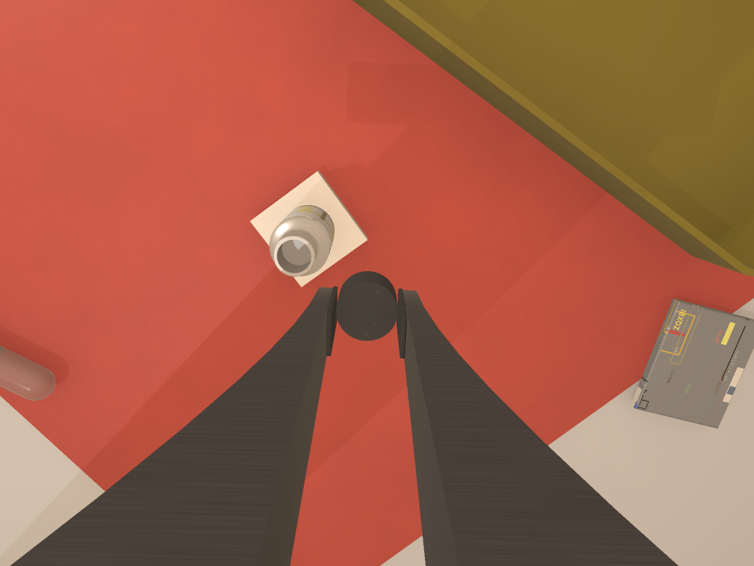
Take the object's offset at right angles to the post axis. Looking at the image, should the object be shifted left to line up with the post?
Yes
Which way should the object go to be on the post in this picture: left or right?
left
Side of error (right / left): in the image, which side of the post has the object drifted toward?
Right
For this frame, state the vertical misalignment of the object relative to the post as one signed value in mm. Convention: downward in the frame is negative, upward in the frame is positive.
-11 mm
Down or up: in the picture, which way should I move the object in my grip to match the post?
up
